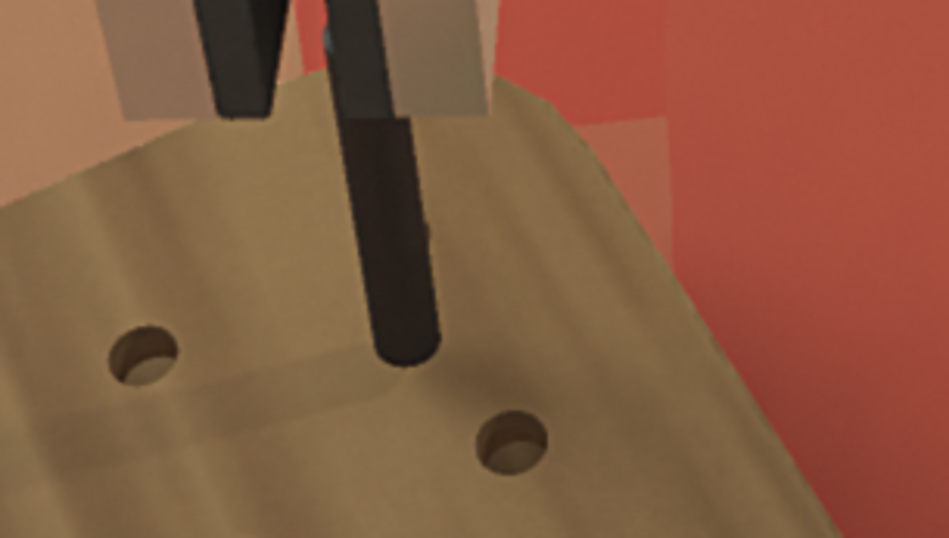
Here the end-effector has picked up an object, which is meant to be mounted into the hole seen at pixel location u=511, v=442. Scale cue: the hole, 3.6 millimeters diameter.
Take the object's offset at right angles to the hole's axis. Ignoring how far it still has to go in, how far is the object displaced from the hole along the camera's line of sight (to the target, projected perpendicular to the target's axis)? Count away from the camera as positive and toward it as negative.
+6.4 mm
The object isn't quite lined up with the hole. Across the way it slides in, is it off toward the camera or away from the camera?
away
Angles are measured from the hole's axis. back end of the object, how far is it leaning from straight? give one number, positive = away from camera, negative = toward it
+4°
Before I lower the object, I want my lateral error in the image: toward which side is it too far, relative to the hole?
The left.
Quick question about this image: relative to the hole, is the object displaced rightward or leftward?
It's displaced leftward.
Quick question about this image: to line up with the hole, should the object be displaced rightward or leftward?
It should be displaced rightward.
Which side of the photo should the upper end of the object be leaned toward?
The left.
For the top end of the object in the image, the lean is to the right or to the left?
right
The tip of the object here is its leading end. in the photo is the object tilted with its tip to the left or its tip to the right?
left
